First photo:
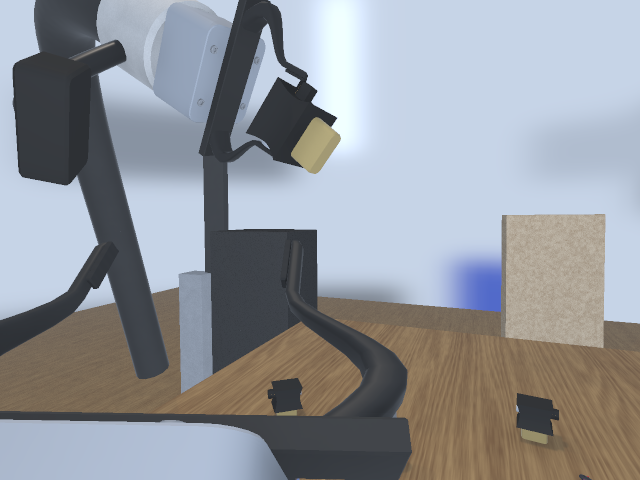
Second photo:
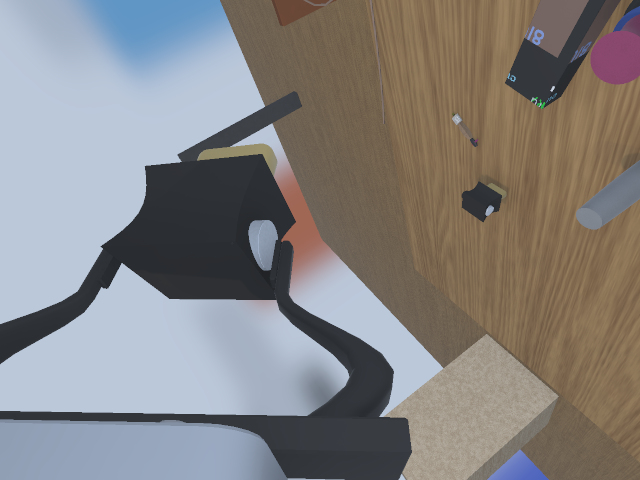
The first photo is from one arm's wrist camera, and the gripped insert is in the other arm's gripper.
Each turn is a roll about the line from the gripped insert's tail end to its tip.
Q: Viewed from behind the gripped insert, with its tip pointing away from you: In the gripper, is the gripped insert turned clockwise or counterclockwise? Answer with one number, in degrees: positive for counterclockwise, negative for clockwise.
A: +11
